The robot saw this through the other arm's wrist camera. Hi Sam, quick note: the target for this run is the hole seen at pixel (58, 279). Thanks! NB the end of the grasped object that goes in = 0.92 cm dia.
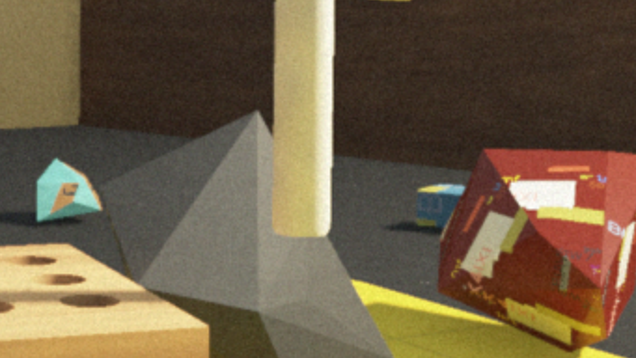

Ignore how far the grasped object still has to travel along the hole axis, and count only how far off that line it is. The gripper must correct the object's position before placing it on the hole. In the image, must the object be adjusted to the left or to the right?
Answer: To the left
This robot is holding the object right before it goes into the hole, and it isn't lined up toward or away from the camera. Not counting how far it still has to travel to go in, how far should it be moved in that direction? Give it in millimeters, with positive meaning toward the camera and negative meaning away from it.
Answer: -8.5 mm
